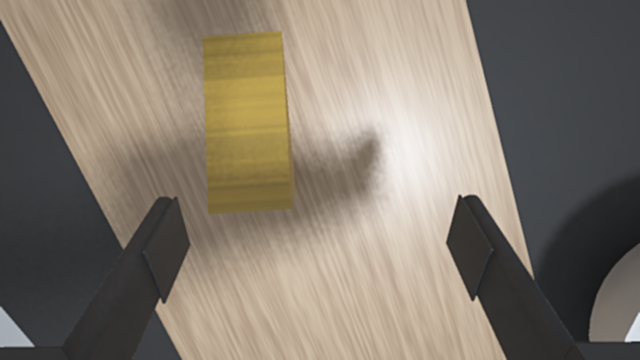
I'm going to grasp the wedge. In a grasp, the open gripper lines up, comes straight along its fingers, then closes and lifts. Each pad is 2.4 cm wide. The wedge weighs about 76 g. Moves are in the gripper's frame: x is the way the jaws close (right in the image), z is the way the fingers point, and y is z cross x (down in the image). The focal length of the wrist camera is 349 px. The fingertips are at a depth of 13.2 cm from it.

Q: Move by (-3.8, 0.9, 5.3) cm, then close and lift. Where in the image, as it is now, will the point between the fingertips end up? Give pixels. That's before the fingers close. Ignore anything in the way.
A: (244, 168)

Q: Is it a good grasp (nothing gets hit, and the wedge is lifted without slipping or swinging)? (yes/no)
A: no
